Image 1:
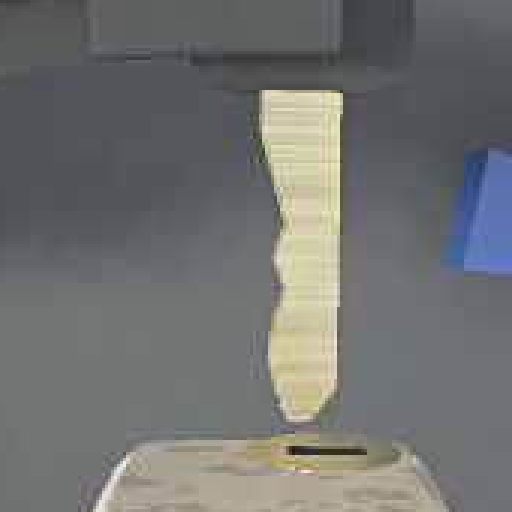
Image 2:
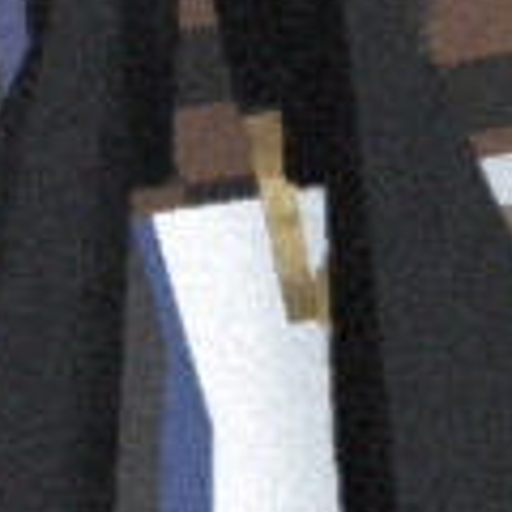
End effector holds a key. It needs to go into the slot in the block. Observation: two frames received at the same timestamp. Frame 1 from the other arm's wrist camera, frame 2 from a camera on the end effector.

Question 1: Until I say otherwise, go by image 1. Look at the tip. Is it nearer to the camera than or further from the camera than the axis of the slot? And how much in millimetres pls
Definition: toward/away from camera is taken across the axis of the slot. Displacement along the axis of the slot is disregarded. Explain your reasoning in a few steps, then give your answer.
Image 1: tip at (297,417), slot at (326,450)
Image 2: tip at (301,312), slot at (387,289)
Let g be the gap along the axis, d the offset away from image 1's camera, and s the offset to the right in image 1
s ≈ -2.5 mm
In image 1 it looks 2.9 mm out along the axis: 0.96 g + 0.27 d = 2.9
In image 2 it looks -6.9 mm across the axis (right is positive): -1.0 d + 0.06 s = -6.9
Solving: g = 1.1 mm, d = 6.8 mm
Answer: Further, 6.8 mm
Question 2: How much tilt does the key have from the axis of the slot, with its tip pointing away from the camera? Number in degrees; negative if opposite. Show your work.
If it were straight, the key would be seen about 76° from end-on
It's seen about 76° from end-on
Its rear end leans 76 - 76 = 0°
Answer: 0
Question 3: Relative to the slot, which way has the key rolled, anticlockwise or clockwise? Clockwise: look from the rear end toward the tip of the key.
Anticlockwise
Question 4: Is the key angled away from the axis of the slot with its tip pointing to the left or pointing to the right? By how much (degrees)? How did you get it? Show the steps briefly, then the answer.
Tip at (297,417)
30 mm back along its center line: (300,80)
If it were straight, that would be at (300,81)
The difference has a component of 0.1 px to the right
At about 12.3 px/mm, that's 0.1 / 12.3 = 0.0 mm
Its rear end leans asin(0.0 / 30) = 0° that way
Answer: 0 degrees
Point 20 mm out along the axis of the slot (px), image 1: (331,210)
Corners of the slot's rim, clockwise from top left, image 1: (286,446), (364,447), (367,455), (287,454)
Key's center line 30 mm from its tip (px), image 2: (246,32)
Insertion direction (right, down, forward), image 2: [0.16, 0.79, 0.60]
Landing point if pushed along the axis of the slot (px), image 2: (302,321)
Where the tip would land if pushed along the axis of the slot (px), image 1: (297,430)
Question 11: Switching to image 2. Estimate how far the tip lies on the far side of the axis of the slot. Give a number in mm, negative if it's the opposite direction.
-1.7
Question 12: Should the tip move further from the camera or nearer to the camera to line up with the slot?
Further
